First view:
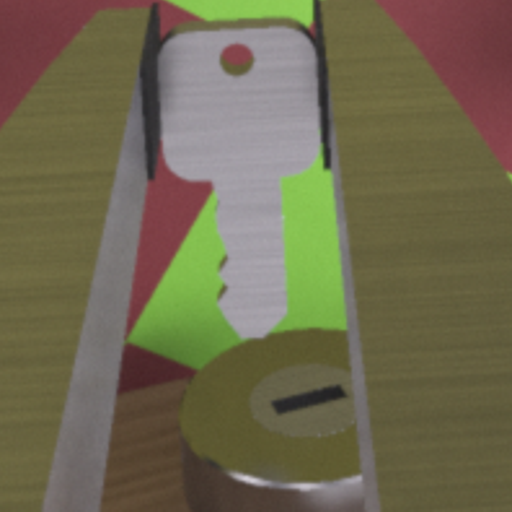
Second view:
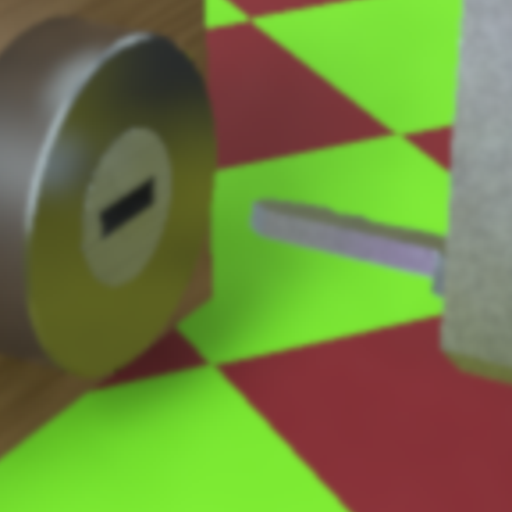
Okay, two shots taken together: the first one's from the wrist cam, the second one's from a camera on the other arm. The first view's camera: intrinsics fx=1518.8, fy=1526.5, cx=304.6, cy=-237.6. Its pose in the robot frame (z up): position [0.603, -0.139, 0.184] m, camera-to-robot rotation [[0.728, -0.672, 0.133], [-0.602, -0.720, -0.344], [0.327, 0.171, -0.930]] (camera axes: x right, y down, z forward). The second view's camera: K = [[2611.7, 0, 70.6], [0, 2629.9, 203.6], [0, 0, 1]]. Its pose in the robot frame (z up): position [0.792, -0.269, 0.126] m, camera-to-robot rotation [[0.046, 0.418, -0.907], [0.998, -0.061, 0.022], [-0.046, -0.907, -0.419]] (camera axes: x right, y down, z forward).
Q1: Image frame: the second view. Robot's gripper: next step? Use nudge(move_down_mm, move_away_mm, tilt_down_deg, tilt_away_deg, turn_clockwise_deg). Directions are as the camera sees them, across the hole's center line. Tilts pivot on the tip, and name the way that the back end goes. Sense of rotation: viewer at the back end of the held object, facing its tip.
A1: nudge(2.3, -6.0, 0, 0, -17)
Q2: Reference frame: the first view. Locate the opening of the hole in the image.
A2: x=309, y=399
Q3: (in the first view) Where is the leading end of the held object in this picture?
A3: x=252, y=332
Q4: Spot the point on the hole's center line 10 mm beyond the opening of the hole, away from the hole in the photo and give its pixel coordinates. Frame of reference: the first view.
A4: x=305, y=324
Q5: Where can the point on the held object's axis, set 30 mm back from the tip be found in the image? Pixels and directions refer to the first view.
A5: x=239, y=97
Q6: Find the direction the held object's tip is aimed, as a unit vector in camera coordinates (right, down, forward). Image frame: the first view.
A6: [0.04, 0.98, 0.20]
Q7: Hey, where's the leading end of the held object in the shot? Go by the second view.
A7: x=258, y=212
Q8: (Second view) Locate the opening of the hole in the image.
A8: x=127, y=207
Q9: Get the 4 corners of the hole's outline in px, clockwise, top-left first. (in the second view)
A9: x=99, y=211, x=154, y=174, x=155, y=203, x=100, y=240
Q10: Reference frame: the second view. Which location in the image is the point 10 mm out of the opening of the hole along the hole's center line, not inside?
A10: x=221, y=230
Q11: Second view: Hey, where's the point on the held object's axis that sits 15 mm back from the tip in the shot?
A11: x=405, y=247
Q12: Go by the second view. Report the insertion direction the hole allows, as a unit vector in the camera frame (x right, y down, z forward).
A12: [-0.83, -0.20, 0.53]
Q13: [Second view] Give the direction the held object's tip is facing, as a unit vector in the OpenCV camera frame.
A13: [-0.83, -0.20, 0.53]
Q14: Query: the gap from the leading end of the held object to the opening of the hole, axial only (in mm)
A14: 10.0 mm
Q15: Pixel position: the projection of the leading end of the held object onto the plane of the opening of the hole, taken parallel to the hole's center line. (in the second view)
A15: x=165, y=190
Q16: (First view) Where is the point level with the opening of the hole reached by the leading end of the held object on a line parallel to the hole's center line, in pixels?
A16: x=256, y=407
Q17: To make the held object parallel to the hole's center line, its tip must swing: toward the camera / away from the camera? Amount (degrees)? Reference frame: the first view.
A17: 0 deg
